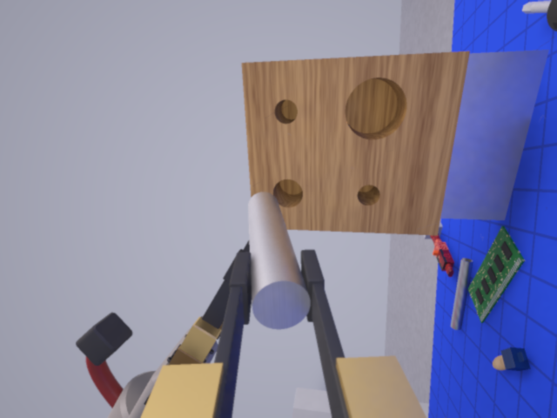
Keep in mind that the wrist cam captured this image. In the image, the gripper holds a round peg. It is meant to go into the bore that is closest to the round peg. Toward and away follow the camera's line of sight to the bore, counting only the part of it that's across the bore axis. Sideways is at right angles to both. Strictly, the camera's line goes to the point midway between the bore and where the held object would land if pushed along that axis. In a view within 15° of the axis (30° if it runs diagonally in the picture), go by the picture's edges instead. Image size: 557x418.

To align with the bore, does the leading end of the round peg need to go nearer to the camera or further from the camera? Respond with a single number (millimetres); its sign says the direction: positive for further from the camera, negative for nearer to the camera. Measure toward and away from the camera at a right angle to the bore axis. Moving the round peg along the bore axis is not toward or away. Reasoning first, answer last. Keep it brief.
Leading end at (263,206), bore at (287,193)
Gap along the axis ≈ 15.4 mm
Pushed straight in, it lands at (267,198)
Its miss has a component of 13.3 px further from the camera
Scale that way ≈ 1.34 px/mm
Offset = 13.3 / 1.34 = 9.9 mm
Answer: -9.9
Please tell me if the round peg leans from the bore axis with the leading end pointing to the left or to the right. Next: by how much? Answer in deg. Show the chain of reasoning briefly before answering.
Leading end at (263,206)
50 mm back along its center line: (269,240)
If it were straight, that would be at (242,242)
The difference has a component of 22.9 px to the right
At about 2.0 px/mm, that's 22.9 / 2.0 = 11.4 mm
Its rear end leans asin(11.4 / 50) = 13° that way, so its leading end points to the left
Answer: 13° left
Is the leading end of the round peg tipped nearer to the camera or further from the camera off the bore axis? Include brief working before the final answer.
Leading end at (263,206)
50 mm back along its center line: (269,240)
If it were straight, that would be at (242,242)
The difference has a component of 11.8 px nearer to the camera
At about 1.73 px/mm, that's 11.8 / 1.73 = 6.8 mm
Its rear end leans asin(6.8 / 50) = 8° that way, so its leading end points further from the camera
Answer: Further
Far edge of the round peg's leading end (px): (257,219)
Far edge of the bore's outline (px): (281,206)
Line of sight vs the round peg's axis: 20°
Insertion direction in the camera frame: [0.16, -0.37, 0.92]
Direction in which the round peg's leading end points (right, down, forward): [-0.11, -0.34, 0.93]
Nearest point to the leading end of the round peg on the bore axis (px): (284,201)
